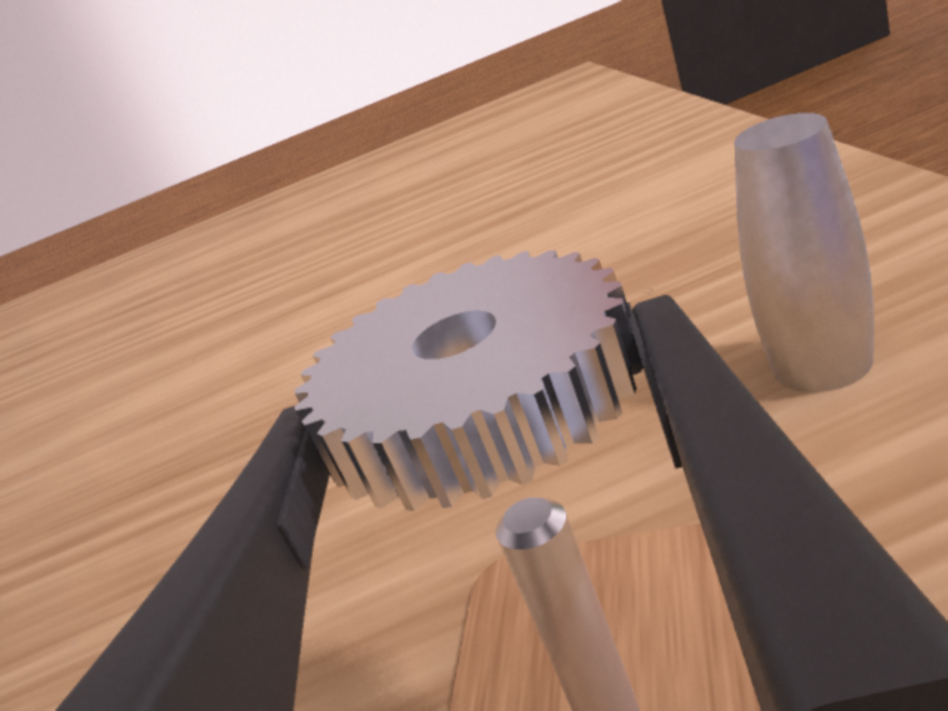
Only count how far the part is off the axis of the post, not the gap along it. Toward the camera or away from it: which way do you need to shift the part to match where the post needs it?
Toward
